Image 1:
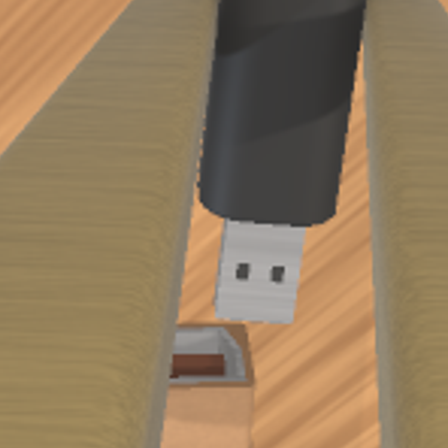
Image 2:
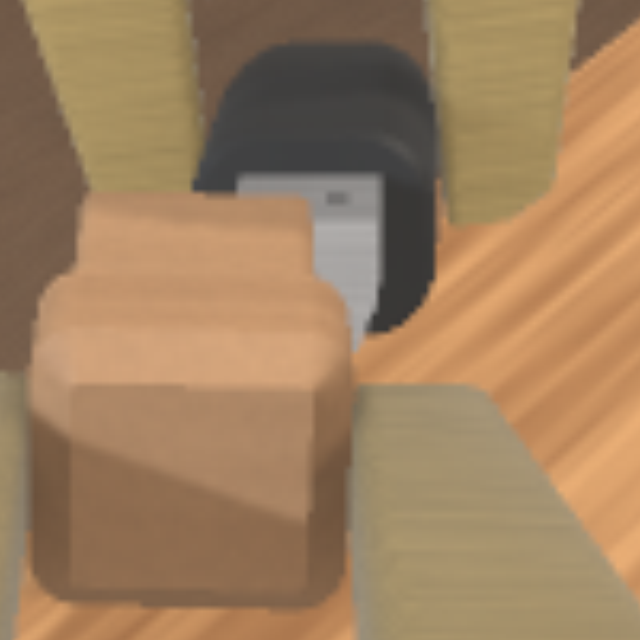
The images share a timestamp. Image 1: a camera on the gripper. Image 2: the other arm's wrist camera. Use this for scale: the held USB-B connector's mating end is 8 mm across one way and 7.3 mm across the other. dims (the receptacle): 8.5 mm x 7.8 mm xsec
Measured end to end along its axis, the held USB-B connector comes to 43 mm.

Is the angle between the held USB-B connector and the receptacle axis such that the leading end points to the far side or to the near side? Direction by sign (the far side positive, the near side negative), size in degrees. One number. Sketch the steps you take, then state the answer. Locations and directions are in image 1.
If it were straight, the held USB-B connector would be seen about 55° from end-on
It's seen about 63° from end-on
Its rear end leans 63 - 55 = 8° to the far side, so its leading end points to the near side
So: -8
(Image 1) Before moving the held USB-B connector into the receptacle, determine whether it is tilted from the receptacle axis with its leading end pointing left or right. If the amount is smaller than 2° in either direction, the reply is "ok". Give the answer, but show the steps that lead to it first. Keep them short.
Leading end at (251, 306)
30 mm back along its center line: (287, 35)
If it were straight, that would be at (271, 48)
The difference has a component of 15.8 px right
At about 10.21 px/mm, that's 15.8 / 10.21 = 1.5 mm
Its rear end leans asin(1.5 / 30) = 3° that way, so its leading end points left
So: Left
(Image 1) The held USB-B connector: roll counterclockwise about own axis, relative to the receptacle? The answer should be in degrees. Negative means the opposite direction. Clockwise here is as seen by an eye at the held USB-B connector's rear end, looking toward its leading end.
-4
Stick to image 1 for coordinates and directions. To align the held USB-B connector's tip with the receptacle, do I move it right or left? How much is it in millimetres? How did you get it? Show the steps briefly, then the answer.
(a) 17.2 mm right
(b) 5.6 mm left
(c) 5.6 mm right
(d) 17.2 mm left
Leading end at (251, 306), receptacle at (194, 354)
Gap along the axis ≈ 4.9 mm
Pushed straight in, it lands at (248, 344)
Its miss has a component of 53.1 px right
Scale that way ≈ 9.5 px/mm
Offset = 53.1 / 9.5 = 5.6 mm
So: b
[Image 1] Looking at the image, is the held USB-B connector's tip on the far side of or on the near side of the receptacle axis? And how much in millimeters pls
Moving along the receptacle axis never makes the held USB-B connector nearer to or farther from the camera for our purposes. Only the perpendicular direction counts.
Far side, 2.2 mm
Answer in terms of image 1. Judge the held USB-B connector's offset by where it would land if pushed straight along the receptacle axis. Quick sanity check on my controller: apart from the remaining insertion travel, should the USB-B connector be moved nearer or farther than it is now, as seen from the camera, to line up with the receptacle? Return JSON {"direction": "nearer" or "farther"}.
{"direction": "nearer"}
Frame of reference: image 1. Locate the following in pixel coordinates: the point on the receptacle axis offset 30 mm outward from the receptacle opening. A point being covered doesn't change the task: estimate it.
(210, 100)
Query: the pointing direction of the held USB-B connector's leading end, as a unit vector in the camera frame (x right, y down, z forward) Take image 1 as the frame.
[-0.13, 0.95, 0.29]
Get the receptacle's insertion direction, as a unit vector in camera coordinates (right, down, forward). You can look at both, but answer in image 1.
[-0.08, 0.90, 0.42]
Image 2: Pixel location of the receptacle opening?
(194, 294)
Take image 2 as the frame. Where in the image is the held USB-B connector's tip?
(302, 289)
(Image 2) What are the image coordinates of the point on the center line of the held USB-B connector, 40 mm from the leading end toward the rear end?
(330, 137)
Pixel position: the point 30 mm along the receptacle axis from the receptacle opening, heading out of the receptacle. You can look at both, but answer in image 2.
(199, 109)
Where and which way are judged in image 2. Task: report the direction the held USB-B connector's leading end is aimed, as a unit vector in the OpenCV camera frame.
[-0.06, 0.35, -0.94]
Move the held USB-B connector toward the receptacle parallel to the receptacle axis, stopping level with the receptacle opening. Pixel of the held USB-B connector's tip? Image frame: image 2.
(304, 324)
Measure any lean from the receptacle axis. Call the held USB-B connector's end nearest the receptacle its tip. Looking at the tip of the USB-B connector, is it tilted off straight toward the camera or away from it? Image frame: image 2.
Toward
